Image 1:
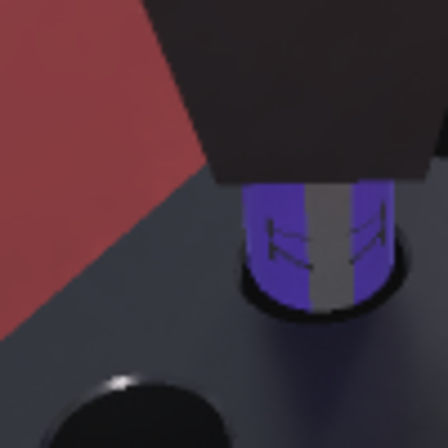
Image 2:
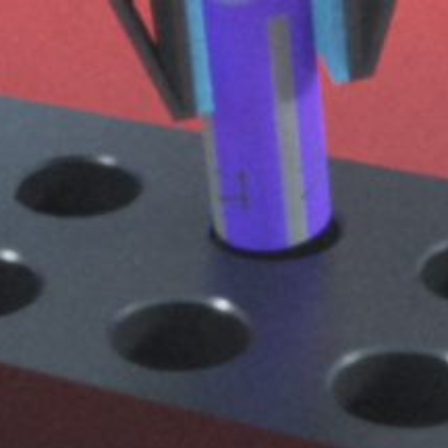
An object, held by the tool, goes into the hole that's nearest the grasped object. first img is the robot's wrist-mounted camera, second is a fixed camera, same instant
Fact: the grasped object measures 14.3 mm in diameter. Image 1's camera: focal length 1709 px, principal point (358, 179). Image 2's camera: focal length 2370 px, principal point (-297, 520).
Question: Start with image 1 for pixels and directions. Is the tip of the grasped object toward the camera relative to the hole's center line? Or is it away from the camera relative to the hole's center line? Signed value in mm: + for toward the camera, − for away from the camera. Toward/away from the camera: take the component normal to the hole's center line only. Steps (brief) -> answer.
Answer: Image 1: bottom at (321, 256), hole at (322, 261)
Image 2: bottom at (271, 219), hole at (274, 226)
Let g be the gap along the axis, d the offset away from image 1's camera, and s the offset to the right in image 1
s ≈ -0.1 mm
In image 1 it looks 0.5 mm out along the axis: 0.74 g + 0.67 d = 0.5
In image 2 it looks -0.4 mm across the axis (right is positive): 0.94 d + 0.33 s = -0.4
Solving: g = 1.0 mm, d = -0.4 mm
So: 0.4
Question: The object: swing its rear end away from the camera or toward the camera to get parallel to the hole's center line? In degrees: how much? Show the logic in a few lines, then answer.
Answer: If it were straight, the object would be seen about 48° from end-on
It's seen about 40° from end-on
Its rear end leans 48 - 40 = 8° toward the camera, so its bottom points away from the camera
So: 8 degrees away
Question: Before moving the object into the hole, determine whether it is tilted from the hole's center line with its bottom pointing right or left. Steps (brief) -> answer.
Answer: Bottom at (321, 256)
10 mm back along its center line: (318, 187)
If it were straight, that would be at (311, 177)
The difference has a component of 6.0 px right
At about 10.68 px/mm, that's 6.0 / 10.68 = 0.6 mm
Its rear end leans asin(0.6 / 10) = 3° that way, so its bottom points left
So: left
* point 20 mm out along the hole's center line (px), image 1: (301, 100)
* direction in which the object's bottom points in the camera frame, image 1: [0.01, 0.68, 0.73]
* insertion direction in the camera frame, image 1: [0.08, 0.77, 0.64]
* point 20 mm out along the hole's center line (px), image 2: (279, 83)
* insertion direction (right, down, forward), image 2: [0.11, 0.80, 0.59]
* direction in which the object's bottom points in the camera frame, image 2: [0.24, 0.74, 0.63]
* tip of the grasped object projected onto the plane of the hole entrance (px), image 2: (271, 226)
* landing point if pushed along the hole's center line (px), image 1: (322, 264)
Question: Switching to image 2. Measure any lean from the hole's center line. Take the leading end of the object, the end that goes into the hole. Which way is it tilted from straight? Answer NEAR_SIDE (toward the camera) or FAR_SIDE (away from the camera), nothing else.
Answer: FAR_SIDE
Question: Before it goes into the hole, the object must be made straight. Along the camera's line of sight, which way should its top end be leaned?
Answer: Away from the camera
